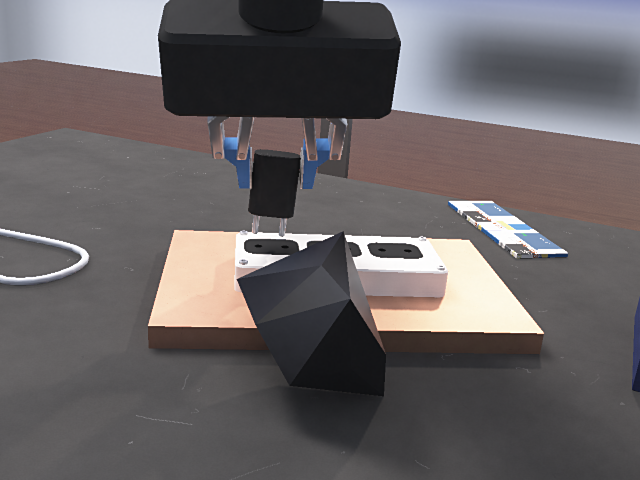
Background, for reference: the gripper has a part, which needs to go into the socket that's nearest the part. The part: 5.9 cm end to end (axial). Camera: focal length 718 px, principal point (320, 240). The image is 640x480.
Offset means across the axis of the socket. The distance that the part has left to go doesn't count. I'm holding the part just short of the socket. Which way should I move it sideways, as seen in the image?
Right.
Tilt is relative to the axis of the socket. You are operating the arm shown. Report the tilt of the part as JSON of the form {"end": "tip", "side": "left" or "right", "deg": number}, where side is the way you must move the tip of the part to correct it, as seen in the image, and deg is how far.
{"end": "tip", "side": "right", "deg": 4}
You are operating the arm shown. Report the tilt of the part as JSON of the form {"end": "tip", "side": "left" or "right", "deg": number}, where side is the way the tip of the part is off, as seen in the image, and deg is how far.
{"end": "tip", "side": "left", "deg": 4}
